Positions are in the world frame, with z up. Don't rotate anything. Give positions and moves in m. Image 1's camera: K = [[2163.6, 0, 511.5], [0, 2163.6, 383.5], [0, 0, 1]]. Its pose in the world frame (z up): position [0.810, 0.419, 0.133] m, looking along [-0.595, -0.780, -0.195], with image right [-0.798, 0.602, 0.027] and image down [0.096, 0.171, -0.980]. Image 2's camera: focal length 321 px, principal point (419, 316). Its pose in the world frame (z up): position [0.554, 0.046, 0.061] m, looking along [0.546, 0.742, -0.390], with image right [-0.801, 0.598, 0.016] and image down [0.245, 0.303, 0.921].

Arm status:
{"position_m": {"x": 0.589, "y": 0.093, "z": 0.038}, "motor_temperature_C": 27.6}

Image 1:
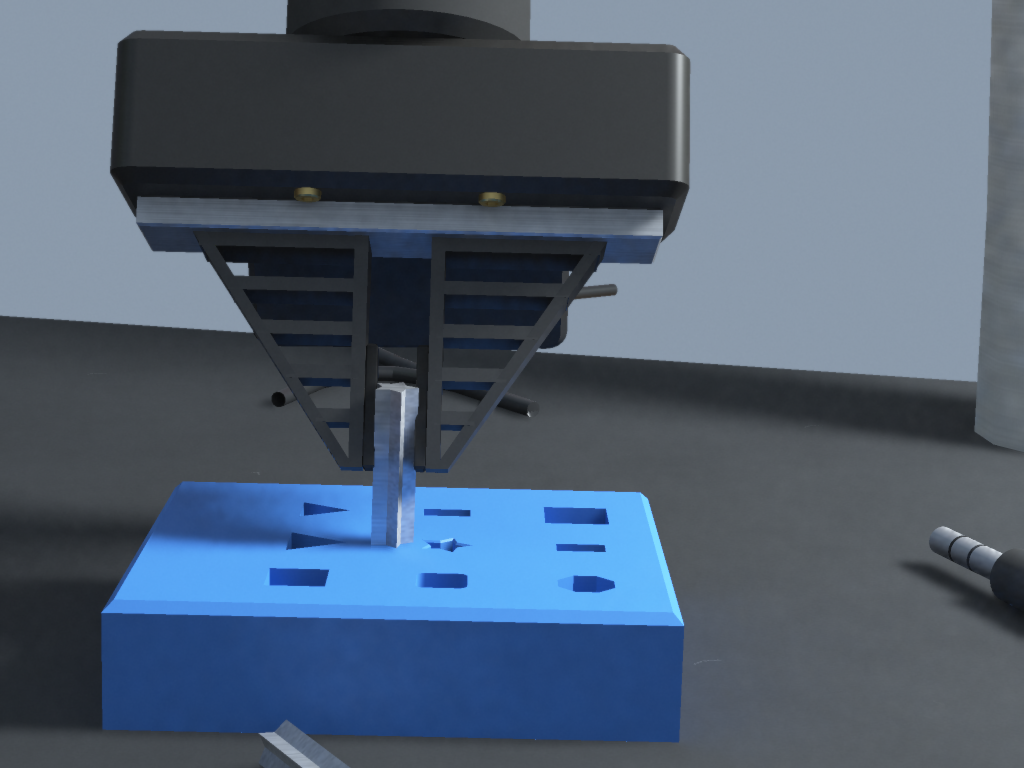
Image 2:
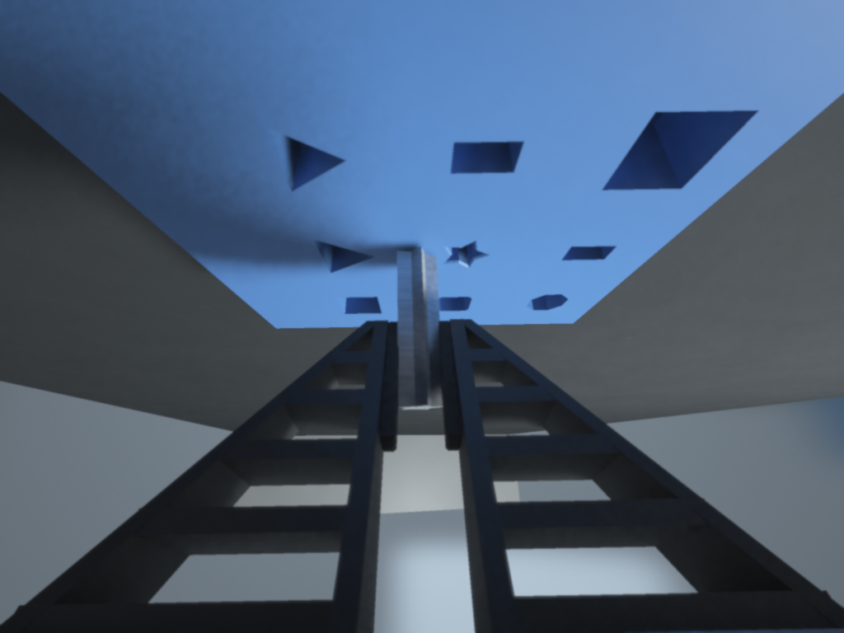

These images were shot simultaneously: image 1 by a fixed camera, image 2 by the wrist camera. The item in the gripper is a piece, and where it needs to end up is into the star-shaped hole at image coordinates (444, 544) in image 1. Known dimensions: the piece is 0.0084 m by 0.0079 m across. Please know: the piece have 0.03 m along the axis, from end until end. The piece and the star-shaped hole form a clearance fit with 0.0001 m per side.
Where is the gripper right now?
{"x": 0.589, "y": 0.093, "z": 0.038}

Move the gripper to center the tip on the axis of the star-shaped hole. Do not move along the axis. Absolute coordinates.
{"x": 0.581, "y": 0.099, "z": 0.038}

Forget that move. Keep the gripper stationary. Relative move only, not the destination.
{"x": 0.000, "y": 0.000, "z": 0.000}
